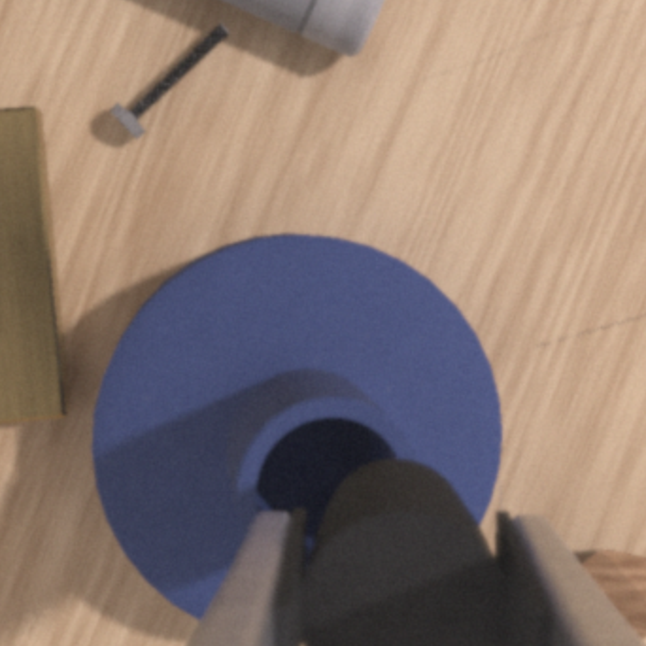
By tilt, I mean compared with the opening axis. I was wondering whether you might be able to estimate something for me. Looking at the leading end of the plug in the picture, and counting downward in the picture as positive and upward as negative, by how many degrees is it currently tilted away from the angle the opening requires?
-2°

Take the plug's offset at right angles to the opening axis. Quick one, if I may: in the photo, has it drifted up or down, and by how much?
Down, 1.4 mm

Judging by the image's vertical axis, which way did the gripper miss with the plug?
Down

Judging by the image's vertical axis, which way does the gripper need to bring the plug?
Up

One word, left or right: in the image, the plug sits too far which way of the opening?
right

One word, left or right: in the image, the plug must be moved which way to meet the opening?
left

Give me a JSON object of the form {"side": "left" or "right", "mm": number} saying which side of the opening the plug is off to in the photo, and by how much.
{"side": "right", "mm": 6.5}

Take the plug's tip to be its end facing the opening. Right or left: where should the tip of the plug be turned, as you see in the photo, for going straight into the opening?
left
